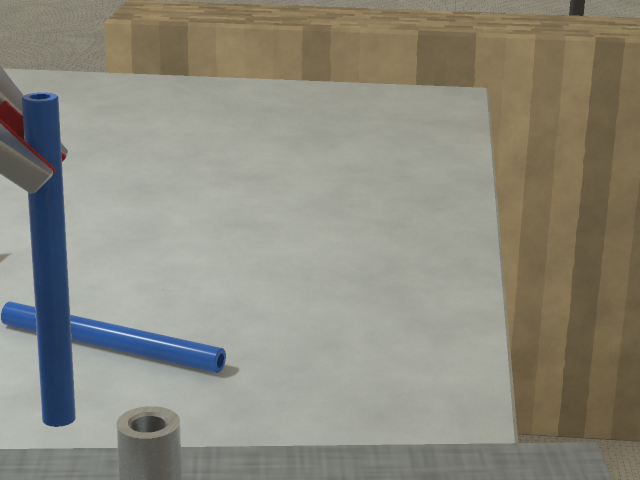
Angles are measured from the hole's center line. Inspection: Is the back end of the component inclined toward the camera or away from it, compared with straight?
The back end is inclined 2° away from the camera.

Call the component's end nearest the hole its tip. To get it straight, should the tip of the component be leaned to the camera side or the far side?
Lean it 2° to the far side.

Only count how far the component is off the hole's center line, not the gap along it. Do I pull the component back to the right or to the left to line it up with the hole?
right
